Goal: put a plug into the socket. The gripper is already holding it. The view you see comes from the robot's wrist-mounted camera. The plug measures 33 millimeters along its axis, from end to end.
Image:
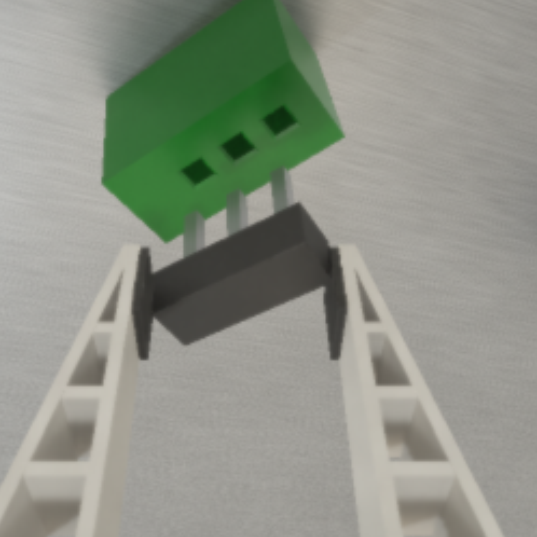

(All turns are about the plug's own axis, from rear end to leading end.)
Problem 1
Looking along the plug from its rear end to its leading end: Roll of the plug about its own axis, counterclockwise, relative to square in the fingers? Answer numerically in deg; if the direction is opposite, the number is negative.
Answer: +32
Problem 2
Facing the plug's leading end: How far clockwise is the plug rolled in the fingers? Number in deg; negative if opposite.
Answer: +32
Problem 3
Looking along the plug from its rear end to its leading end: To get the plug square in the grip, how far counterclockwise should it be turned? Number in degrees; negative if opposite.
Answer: -32
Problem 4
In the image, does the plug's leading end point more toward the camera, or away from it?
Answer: away
